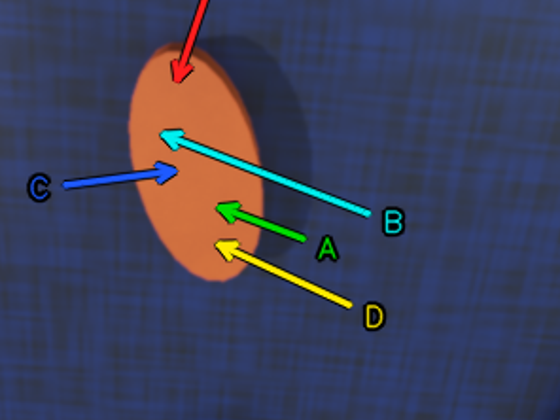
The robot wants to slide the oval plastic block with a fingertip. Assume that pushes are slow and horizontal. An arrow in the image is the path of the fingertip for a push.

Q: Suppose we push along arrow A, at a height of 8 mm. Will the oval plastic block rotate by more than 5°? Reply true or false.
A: true
